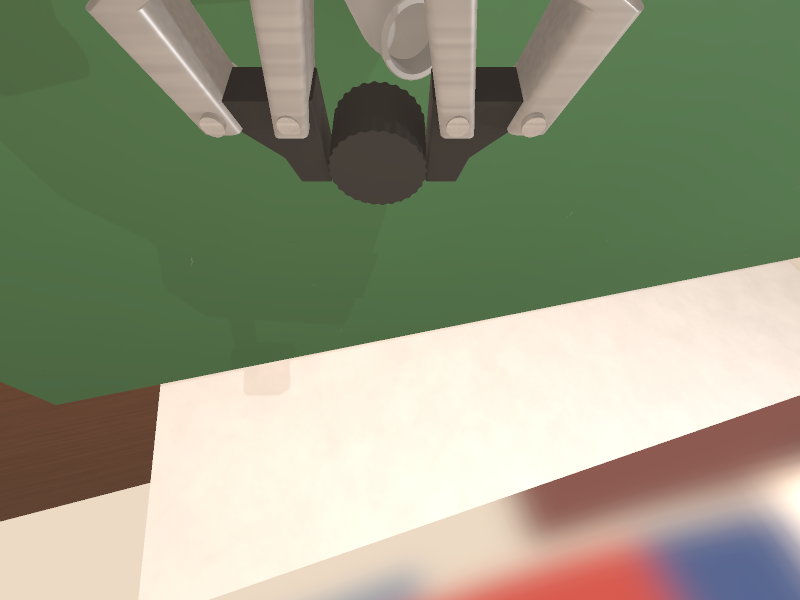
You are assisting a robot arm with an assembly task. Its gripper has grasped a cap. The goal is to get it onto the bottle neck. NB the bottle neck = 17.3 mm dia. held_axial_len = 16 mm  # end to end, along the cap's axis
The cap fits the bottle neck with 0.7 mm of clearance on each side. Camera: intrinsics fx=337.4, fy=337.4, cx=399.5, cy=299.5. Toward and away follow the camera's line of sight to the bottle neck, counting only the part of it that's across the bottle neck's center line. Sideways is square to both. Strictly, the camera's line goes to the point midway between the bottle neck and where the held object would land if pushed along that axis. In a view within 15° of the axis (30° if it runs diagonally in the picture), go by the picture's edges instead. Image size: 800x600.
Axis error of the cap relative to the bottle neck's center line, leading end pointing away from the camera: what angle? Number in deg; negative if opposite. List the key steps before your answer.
Leading end at (379, 126)
10 mm back along its center line: (378, 155)
If it were straight, that would be at (389, 148)
The difference has a component of 0.0 px closer to the camera
At about 3.58 px/mm, that's 0.0 / 3.58 = 0.0 mm
Its back end leans asin(0.0 / 10) = 0° that way
Answer: 0

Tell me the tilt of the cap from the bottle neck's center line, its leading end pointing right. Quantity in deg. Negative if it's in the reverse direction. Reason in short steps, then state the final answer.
Leading end at (379, 126)
10 mm back along its center line: (378, 155)
If it were straight, that would be at (389, 148)
The difference has a component of 12.6 px left
At about 4.15 px/mm, that's 12.6 / 4.15 = 3.0 mm
Its back end leans asin(3.0 / 10) = 17° that way, so its leading end points right
Answer: 17

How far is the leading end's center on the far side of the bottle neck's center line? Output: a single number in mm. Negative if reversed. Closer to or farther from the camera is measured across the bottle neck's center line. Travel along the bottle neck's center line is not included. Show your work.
Leading end at (379, 126), bottle neck at (416, 41)
Gap along the axis ≈ 7.6 mm
Pushed straight on, it lands at (372, 111)
Its miss has a component of 28.7 px farther from the camera
Scale that way ≈ 3.99 px/mm
Offset = 28.7 / 3.99 = 7.2 mm
Answer: 7.2

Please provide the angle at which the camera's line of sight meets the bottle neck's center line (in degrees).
27

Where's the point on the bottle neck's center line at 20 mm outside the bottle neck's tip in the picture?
(445, 81)

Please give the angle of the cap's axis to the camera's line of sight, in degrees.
39

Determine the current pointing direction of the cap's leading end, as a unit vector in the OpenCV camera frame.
[0.00, -0.91, 0.40]
